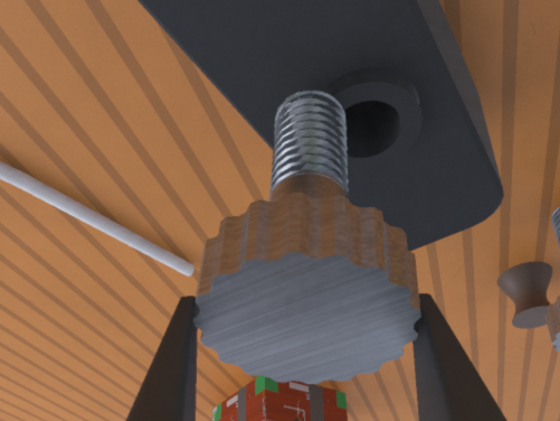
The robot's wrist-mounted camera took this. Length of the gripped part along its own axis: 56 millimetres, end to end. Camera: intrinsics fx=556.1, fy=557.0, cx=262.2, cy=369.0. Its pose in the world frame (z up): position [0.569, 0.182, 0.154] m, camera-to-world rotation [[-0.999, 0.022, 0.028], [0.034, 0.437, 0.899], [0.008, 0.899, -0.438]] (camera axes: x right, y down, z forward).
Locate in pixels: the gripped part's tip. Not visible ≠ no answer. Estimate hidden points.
(310, 120)

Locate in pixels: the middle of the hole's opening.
(365, 130)

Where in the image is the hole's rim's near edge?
(364, 101)

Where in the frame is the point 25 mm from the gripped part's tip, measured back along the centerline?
(308, 200)

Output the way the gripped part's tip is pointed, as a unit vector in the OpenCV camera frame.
[0.06, -0.86, 0.50]

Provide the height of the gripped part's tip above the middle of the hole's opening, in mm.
5.3

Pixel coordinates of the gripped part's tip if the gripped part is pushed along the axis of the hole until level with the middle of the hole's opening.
(309, 104)

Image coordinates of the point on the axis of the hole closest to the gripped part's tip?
(367, 147)

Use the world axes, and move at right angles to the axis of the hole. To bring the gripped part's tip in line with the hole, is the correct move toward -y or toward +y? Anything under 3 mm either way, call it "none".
+y

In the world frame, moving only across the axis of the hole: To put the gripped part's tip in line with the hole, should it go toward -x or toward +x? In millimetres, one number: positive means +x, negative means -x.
-13.7

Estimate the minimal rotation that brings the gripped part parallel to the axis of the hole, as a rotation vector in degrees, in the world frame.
[-5, -4, 0]

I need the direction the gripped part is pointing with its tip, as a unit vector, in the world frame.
[-0.07, 0.08, -0.99]

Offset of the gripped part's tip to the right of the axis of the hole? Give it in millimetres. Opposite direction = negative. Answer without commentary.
-12.2

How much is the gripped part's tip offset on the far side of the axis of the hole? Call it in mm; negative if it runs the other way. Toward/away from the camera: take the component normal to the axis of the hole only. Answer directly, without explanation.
-10.0

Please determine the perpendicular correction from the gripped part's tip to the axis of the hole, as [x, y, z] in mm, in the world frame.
[-13.7, 7.9, 0.0]

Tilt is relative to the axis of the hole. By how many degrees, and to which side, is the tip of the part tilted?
3° to the right

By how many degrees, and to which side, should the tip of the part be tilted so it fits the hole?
3° to the left

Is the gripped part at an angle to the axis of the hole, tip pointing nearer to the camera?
no
